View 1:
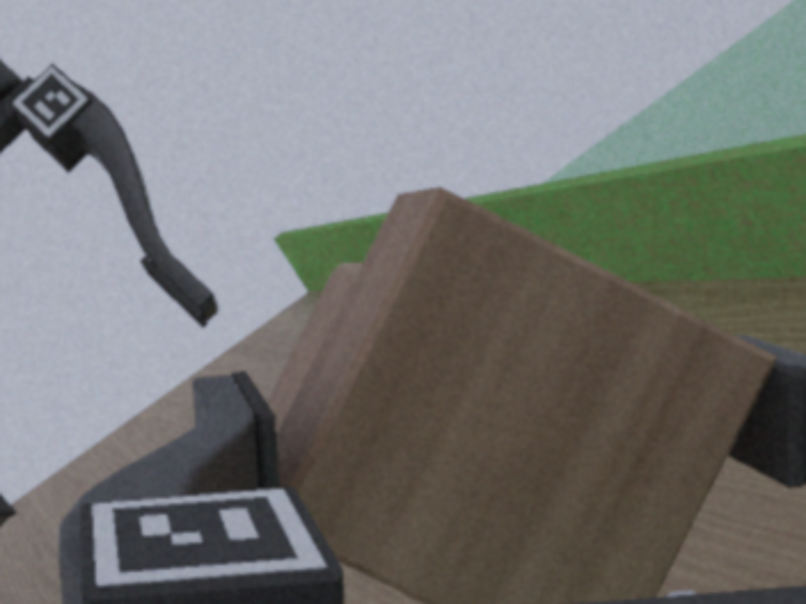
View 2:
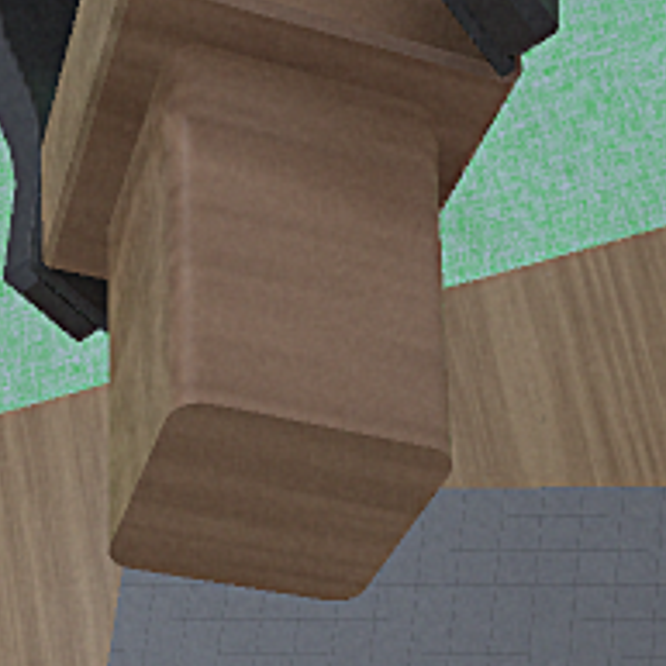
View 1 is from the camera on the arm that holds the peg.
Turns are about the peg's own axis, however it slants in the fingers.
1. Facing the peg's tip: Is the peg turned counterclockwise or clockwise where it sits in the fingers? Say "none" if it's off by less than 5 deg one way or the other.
counterclockwise

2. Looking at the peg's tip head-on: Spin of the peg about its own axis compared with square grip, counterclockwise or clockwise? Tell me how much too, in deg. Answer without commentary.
31 deg counterclockwise

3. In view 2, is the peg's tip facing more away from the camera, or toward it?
toward

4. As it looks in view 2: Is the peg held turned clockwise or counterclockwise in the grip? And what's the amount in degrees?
31 deg counterclockwise

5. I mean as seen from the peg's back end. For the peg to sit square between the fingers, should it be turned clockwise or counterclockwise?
counterclockwise

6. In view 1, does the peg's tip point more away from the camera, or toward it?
away
